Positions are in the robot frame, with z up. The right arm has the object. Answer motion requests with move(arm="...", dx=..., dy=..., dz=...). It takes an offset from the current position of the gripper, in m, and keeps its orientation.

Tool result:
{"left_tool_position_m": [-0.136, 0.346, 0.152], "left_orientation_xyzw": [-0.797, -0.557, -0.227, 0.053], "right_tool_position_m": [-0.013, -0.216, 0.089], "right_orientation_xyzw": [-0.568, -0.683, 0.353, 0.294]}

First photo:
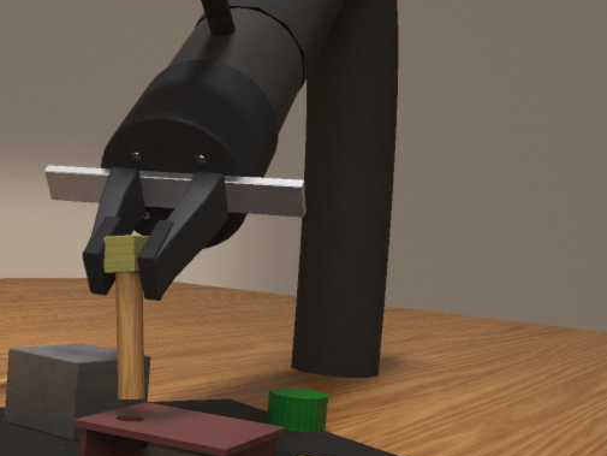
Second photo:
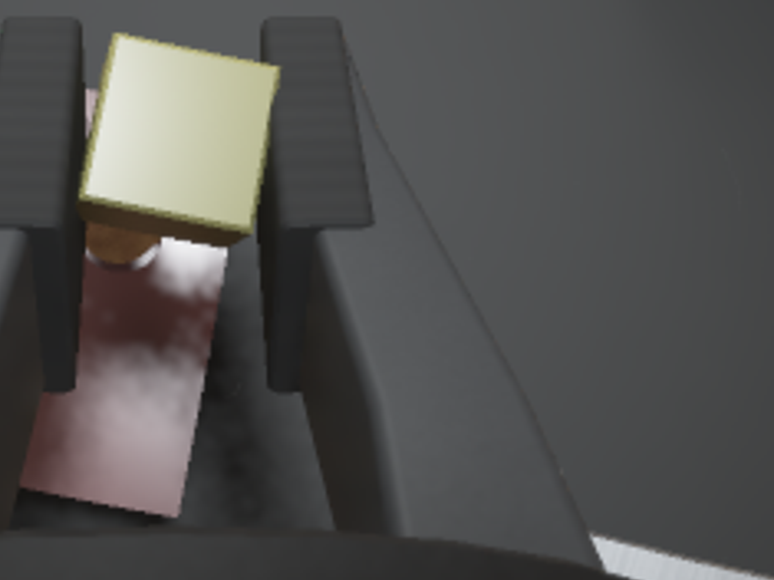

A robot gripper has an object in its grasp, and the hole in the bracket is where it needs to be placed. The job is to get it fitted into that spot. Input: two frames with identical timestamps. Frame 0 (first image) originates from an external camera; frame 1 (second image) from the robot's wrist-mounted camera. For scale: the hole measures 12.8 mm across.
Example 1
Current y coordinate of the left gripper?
0.346
